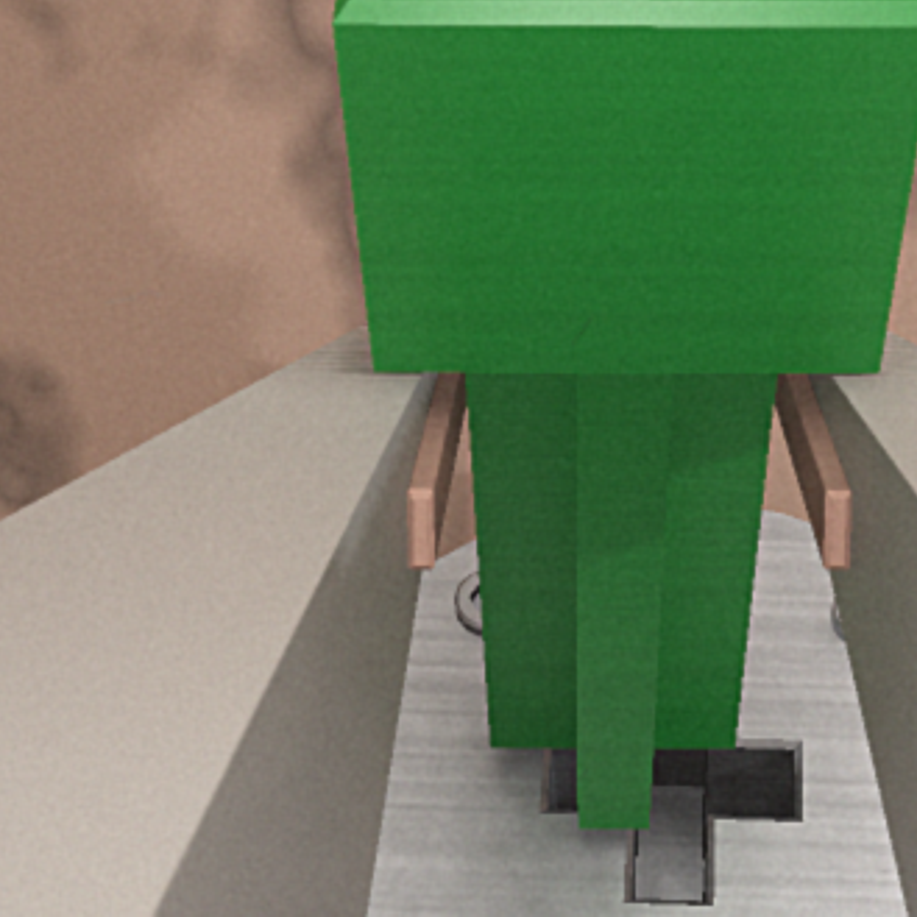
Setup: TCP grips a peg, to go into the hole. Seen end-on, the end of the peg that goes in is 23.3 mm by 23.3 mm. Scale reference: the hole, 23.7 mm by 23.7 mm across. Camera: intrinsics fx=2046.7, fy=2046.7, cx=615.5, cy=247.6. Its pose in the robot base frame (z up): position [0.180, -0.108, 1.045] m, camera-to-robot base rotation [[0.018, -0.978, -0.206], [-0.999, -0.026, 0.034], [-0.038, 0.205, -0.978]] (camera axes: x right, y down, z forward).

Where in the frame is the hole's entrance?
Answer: (672, 776)
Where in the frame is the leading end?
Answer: (612, 716)
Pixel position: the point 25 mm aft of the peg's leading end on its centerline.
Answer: (615, 571)
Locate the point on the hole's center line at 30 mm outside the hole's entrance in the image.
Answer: (676, 628)
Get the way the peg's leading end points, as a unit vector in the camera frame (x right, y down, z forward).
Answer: [-0.01, 0.68, 0.74]
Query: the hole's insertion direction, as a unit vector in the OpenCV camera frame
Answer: [0.01, 0.62, 0.79]
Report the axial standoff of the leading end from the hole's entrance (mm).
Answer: 4 mm
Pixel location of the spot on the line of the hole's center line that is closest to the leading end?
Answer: (672, 758)
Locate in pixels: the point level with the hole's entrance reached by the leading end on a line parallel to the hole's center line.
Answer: (613, 735)
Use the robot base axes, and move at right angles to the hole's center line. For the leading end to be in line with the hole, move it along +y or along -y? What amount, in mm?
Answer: -y, 6 mm
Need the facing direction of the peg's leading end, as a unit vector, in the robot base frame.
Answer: [-0.81, 0.02, -0.58]
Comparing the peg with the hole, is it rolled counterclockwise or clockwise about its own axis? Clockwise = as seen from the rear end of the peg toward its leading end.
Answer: Counterclockwise
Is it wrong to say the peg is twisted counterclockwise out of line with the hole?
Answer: No
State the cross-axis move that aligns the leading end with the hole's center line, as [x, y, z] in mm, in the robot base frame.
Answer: [-2.6, -5.8, 3.0]
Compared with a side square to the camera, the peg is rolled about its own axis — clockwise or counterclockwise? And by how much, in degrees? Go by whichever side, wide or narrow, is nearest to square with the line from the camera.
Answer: Counterclockwise, 1°
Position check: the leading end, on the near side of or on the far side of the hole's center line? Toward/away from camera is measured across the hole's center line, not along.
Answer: Far side
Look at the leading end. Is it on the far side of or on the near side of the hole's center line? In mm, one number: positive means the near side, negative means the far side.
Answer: -4
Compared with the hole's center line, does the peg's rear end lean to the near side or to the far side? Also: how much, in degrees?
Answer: Far side, 4°
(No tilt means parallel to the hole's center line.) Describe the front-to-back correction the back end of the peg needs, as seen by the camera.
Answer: Leaning toward the camera
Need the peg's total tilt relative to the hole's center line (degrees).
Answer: 4°
